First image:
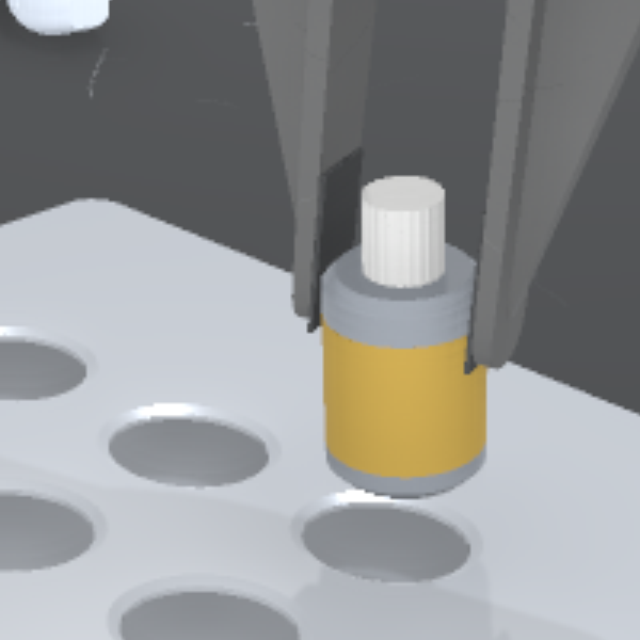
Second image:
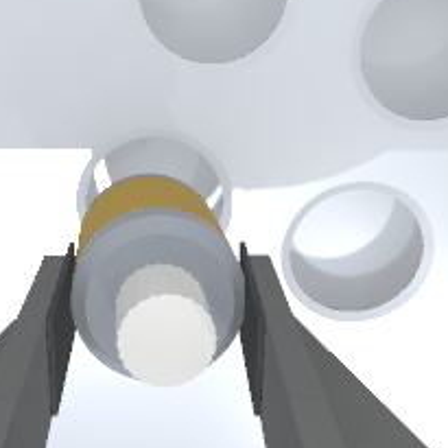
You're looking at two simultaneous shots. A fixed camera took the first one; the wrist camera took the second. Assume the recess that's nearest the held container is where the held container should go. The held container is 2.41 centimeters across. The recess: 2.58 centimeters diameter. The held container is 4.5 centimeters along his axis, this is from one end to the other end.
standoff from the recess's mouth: 1.15 cm
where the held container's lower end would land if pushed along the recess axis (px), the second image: (149, 215)
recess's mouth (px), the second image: (154, 204)
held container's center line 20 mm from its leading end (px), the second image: (154, 275)
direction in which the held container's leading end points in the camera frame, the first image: [0.03, 0.87, 0.49]
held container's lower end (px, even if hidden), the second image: (148, 238)
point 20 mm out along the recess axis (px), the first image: (399, 417)
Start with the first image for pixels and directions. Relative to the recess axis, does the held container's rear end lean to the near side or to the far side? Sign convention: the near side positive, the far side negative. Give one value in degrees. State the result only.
5
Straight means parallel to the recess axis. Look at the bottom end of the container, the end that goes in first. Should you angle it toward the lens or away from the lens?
toward
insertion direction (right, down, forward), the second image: [0.00, -0.35, 0.94]
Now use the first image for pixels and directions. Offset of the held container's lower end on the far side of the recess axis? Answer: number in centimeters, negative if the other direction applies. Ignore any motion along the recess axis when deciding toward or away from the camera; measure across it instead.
0.18
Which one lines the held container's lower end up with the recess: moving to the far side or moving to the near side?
near side
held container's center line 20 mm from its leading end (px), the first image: (404, 347)
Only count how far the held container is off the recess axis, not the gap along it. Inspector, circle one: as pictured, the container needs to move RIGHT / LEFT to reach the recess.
Left
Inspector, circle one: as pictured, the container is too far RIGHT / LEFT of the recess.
Right
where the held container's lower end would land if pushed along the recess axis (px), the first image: (398, 531)
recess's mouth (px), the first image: (386, 535)
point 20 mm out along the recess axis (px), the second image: (153, 245)
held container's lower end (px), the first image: (406, 464)
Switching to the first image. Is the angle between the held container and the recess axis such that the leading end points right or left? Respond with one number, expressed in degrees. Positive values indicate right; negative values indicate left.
6
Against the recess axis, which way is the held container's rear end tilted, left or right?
left
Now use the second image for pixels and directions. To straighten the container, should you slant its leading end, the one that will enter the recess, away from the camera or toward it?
toward
